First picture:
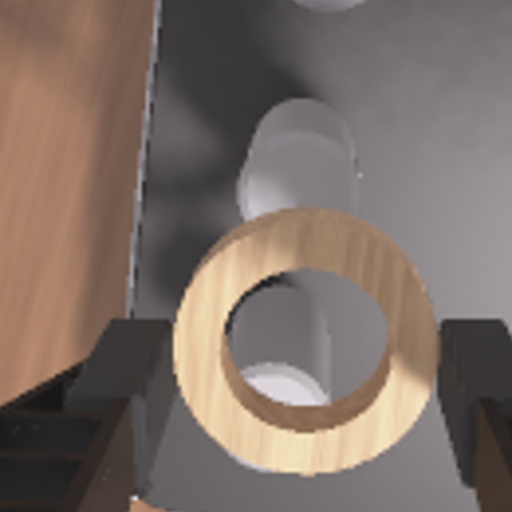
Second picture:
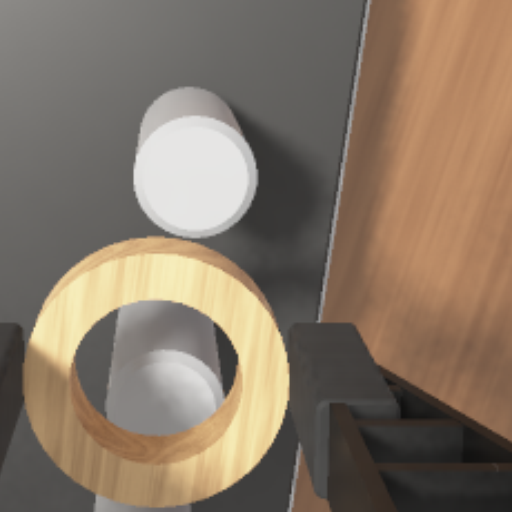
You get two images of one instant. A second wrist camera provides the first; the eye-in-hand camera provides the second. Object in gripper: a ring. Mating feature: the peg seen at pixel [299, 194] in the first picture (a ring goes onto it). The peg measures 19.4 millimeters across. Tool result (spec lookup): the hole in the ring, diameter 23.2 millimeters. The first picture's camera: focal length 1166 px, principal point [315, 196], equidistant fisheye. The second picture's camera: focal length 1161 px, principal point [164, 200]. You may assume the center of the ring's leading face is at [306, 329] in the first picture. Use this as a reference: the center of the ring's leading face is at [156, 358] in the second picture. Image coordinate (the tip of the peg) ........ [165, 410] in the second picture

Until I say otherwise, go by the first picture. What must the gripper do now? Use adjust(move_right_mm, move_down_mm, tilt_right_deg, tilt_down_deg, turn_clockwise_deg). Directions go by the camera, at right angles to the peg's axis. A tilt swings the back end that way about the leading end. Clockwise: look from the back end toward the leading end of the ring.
adjust(-1.3, -15.6, 0, 0, 0)
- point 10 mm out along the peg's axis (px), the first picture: [298, 206]
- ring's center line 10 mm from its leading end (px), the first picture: [306, 352]
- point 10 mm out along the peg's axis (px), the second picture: [165, 434]
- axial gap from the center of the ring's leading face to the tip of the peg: 20.4 mm
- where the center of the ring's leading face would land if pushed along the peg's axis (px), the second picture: [157, 317]
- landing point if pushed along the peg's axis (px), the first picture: [307, 291]
